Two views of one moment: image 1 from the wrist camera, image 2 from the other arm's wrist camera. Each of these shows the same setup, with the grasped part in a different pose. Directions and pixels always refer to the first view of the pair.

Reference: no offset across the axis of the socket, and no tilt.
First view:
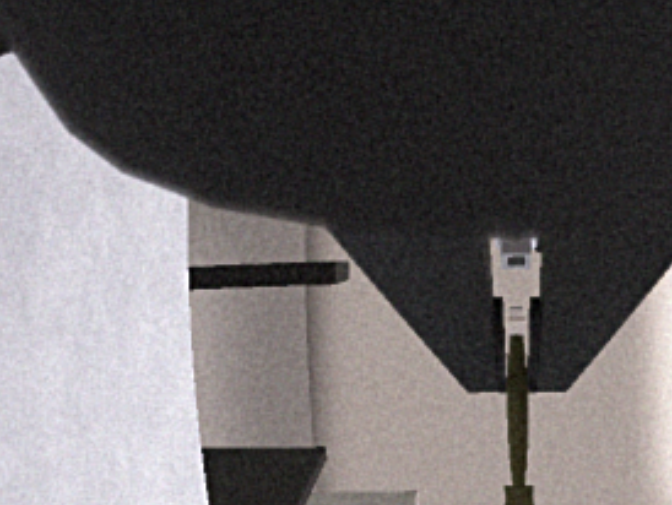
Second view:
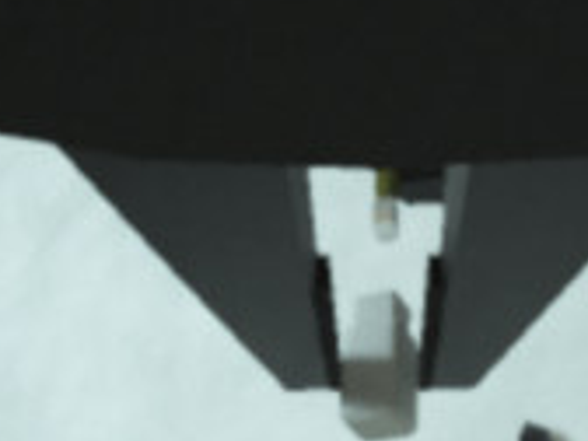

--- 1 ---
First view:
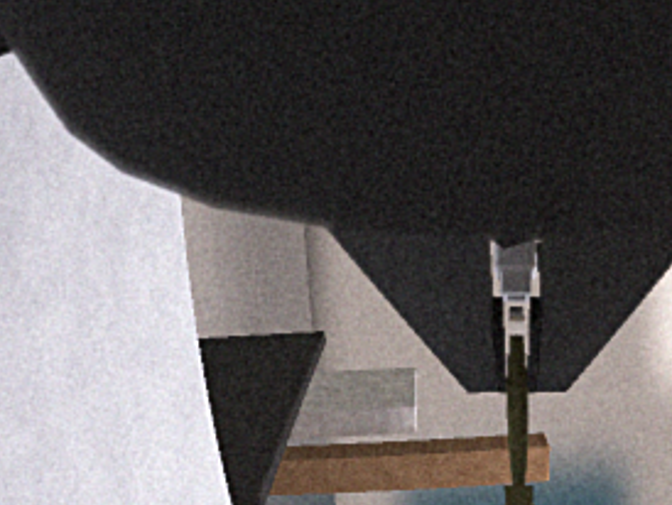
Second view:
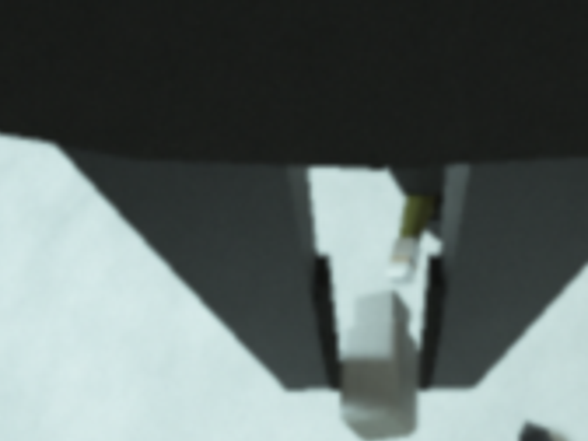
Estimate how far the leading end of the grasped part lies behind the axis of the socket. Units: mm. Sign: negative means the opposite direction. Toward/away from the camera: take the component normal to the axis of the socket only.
-3
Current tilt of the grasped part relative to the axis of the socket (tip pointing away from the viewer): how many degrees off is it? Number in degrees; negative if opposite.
12

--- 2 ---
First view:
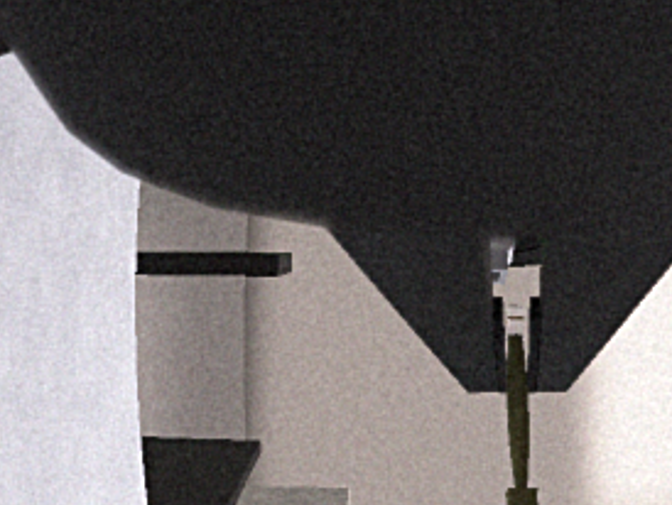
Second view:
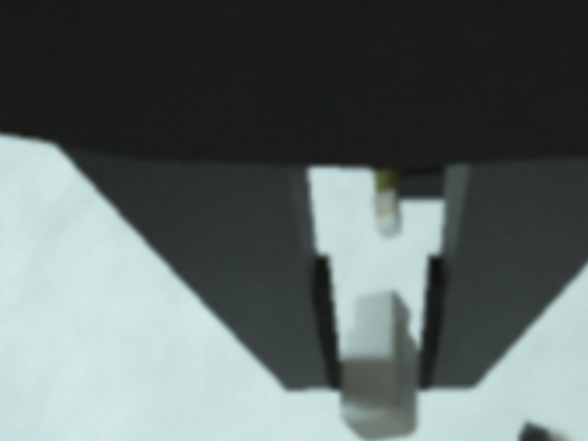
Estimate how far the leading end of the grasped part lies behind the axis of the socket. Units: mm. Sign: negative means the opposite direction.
-3
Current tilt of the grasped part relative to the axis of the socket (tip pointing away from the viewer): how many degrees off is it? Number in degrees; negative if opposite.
-3

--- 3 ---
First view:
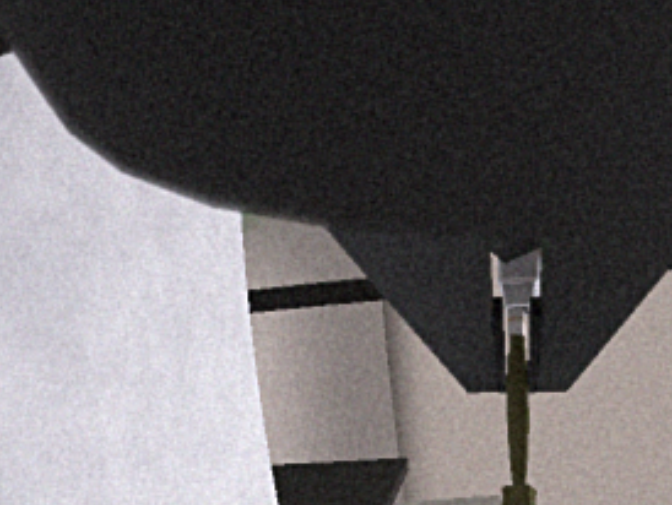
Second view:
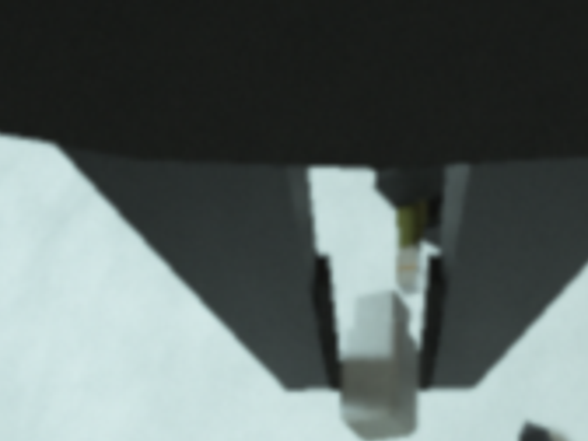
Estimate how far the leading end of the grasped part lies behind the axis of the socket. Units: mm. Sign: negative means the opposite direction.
-5
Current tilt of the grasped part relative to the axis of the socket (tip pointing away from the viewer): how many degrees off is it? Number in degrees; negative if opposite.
0

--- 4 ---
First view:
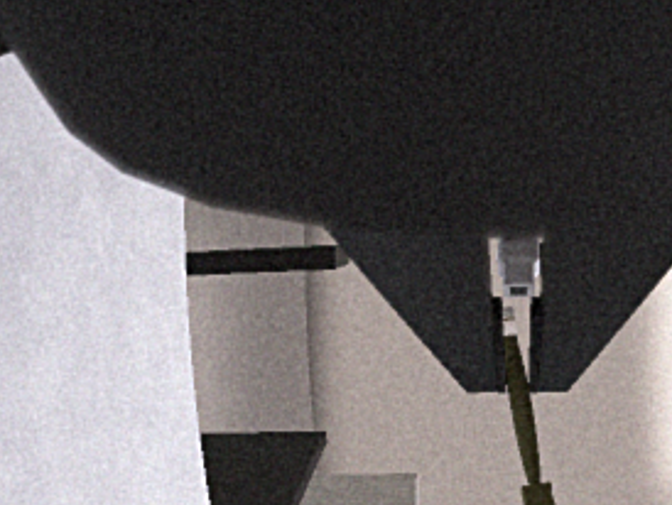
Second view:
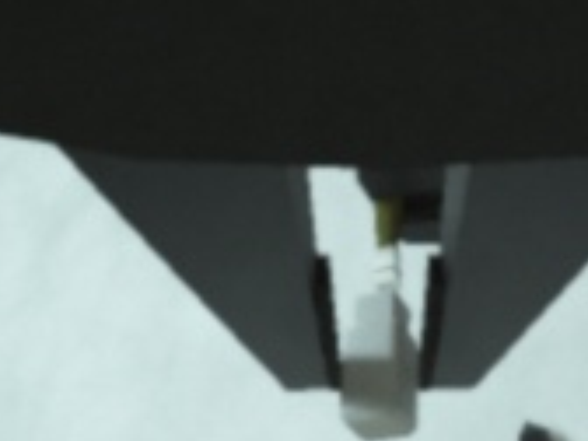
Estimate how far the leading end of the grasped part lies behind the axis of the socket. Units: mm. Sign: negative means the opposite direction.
1
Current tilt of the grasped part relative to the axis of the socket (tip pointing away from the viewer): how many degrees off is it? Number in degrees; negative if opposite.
2

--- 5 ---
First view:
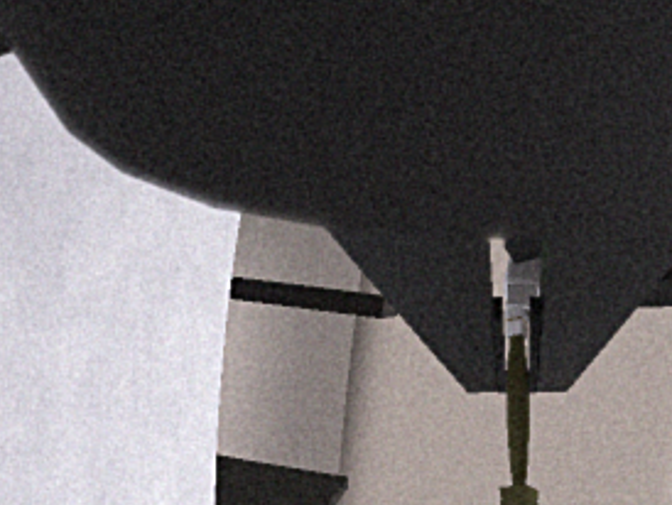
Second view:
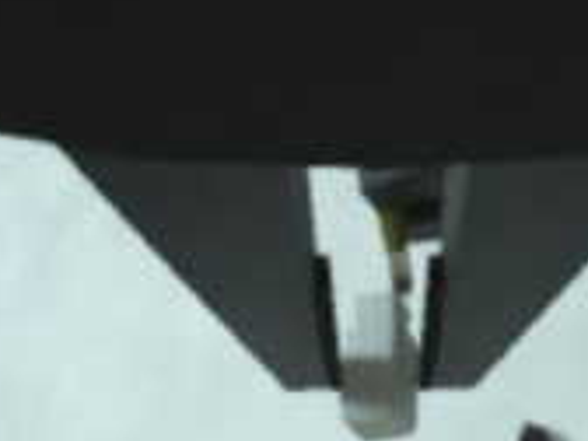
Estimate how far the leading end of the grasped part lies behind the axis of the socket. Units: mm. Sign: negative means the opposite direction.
-3
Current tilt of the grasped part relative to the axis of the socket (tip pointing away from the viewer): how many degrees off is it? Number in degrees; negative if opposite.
-4
